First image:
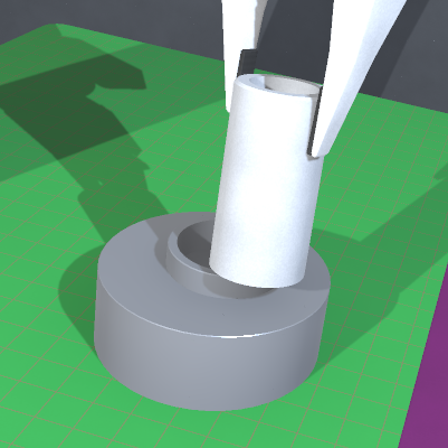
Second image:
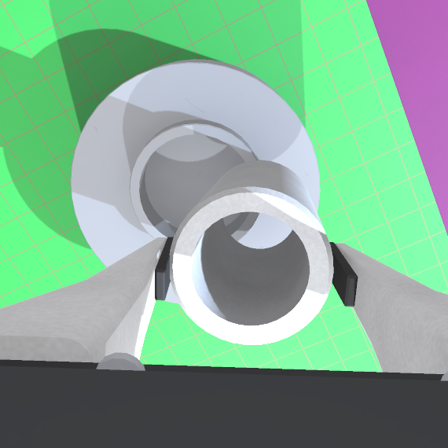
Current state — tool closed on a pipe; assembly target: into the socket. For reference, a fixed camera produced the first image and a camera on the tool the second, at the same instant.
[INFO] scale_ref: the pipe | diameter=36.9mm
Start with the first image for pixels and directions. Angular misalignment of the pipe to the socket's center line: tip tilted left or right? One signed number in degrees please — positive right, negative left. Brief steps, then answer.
Tip at (257, 267)
50 mm back along its center line: (276, 143)
If it were straight, that would be at (273, 150)
The difference has a component of 2.3 px right
At about 2.73 px/mm, that's 2.3 / 2.73 = 0.8 mm
Its back end leans asin(0.8 / 50) = 1° that way, so its tip points left
So: -1

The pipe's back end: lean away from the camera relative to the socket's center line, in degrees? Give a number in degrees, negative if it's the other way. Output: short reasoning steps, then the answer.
Tip at (257, 267)
50 mm back along its center line: (276, 143)
If it were straight, that would be at (273, 150)
The difference has a component of 8.6 px away from the camera
At about 1.11 px/mm, that's 8.6 / 1.11 = 7.7 mm
Its back end leans asin(7.7 / 50) = 9° that way, so its tip points toward the camera
So: 9

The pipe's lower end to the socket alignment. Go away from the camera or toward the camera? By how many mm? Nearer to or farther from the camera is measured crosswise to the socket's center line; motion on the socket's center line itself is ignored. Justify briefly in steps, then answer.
The first image: tip at (257, 267), socket at (227, 244)
The second image: tip at (259, 212), socket at (196, 192)
Let g be the gap along the axis, d the offset away from the first image's camera, and s the offset to the right in the first image
s ≈ 12.5 mm
In the first image it looks -7.5 mm out along the axis: 0.86 g + 0.51 d - 0.01 s = -7.5
In the second image it looks 23.3 mm across the axis (right is positive): -0.81 d + 0.59 s = 23.3
Solving: g = 3.1 mm, d = -19.7 mm
So: away, 19.7 mm

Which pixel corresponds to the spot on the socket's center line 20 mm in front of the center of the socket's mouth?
(233, 200)

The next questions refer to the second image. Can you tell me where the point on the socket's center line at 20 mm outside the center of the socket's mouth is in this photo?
(192, 209)

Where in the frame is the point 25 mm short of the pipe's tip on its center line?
(257, 227)

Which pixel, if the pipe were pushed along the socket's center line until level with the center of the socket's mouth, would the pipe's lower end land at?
(259, 210)

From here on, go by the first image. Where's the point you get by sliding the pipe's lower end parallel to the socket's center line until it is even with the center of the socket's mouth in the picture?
(256, 274)

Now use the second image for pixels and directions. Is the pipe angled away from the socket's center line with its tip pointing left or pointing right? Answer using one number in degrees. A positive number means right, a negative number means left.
5
